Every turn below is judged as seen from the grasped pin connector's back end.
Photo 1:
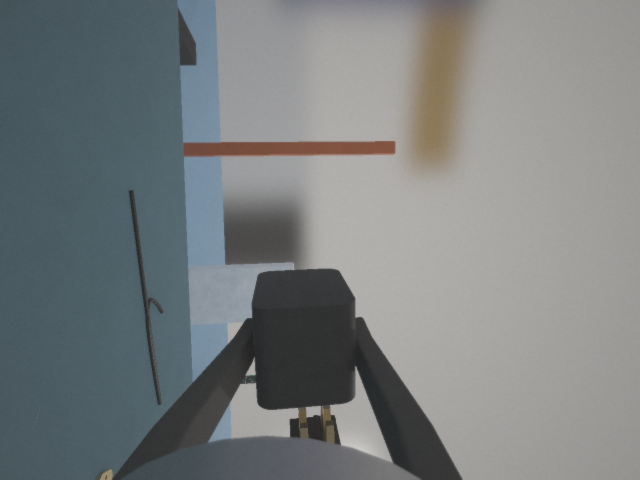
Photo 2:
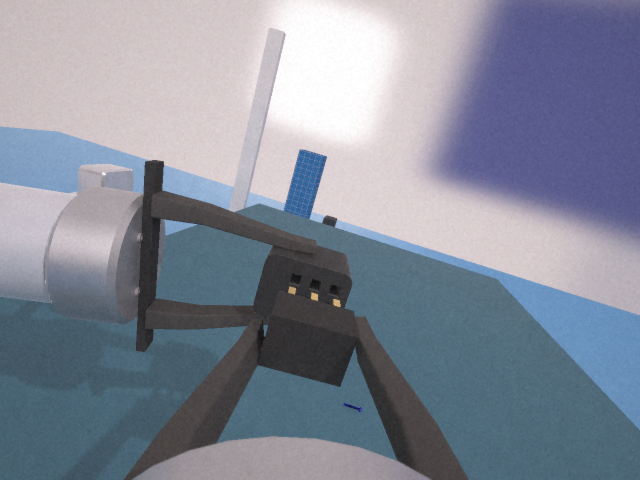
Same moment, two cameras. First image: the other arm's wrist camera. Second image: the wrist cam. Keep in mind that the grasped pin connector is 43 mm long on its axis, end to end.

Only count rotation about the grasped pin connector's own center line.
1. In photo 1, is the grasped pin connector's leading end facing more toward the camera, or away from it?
toward

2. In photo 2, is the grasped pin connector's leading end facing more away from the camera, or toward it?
away

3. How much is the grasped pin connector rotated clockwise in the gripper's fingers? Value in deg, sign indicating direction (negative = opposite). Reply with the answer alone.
18
